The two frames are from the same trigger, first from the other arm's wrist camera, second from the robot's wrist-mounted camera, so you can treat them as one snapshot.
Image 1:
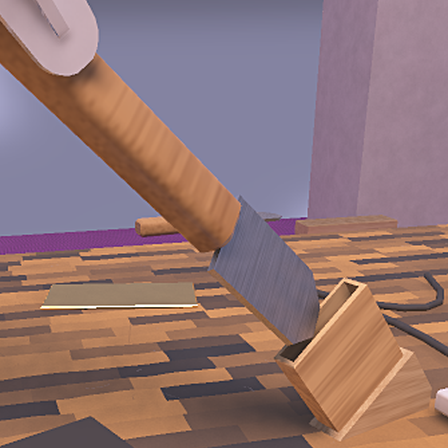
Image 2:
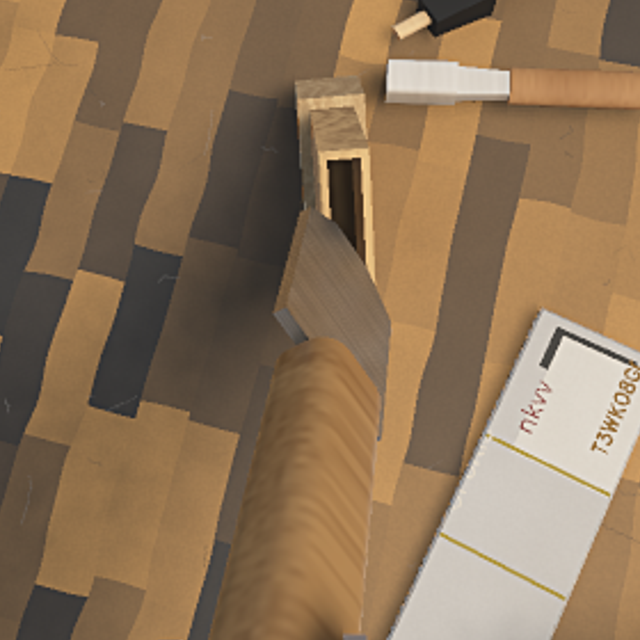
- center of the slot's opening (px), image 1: (319, 320)
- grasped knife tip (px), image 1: (315, 322)
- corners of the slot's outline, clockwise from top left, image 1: (343, 281), (359, 286), (293, 362), (279, 355)
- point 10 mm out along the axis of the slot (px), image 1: (306, 299)
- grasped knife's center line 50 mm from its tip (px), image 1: (210, 218)
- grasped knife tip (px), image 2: (349, 248)
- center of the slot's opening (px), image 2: (348, 239)
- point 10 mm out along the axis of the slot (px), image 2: (352, 257)
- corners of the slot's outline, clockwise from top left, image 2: (326, 160), (361, 157), (368, 314), (336, 316)
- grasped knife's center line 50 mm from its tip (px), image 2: (324, 399)
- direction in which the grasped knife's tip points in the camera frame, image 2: [0.23, -0.46, 0.86]
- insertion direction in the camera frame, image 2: [0.09, -0.34, 0.94]
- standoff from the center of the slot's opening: 1.0 mm
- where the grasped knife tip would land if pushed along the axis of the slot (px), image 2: (349, 246)
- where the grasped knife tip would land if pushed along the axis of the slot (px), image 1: (316, 324)
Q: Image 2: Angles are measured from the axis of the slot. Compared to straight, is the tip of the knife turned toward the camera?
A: Yes
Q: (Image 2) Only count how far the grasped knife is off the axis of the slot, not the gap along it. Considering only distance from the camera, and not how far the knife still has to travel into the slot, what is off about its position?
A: It is too far from the camera
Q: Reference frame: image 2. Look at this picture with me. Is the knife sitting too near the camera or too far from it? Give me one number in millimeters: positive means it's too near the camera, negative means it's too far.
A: -1.5 mm
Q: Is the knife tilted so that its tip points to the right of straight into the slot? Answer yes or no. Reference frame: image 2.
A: yes
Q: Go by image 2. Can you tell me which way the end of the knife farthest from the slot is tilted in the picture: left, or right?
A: Left
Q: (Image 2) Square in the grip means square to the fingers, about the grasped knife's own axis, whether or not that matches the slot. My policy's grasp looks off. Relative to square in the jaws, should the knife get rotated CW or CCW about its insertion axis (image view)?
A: CW
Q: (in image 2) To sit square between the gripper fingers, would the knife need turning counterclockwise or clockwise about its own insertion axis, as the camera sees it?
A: Clockwise
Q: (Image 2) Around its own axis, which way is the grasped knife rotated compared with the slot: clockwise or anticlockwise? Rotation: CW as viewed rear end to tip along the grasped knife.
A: anticlockwise
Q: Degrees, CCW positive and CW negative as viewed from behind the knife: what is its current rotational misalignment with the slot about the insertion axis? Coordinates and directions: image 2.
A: 28.8°
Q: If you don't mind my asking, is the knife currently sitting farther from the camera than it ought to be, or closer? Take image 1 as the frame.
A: closer
